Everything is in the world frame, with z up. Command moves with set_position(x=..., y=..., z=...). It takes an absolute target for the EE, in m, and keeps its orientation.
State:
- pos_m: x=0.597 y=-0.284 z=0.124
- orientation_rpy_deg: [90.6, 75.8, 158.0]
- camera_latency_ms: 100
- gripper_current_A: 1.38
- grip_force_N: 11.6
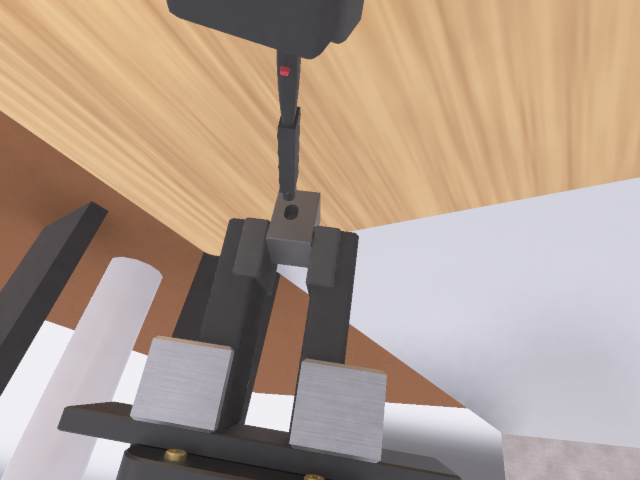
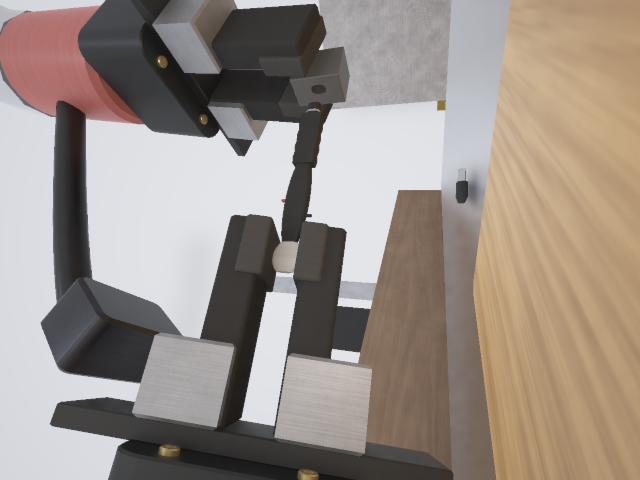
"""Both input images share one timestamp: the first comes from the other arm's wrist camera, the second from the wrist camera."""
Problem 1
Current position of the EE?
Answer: x=0.597 y=-0.284 z=0.124
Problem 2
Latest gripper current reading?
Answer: 1.38 A
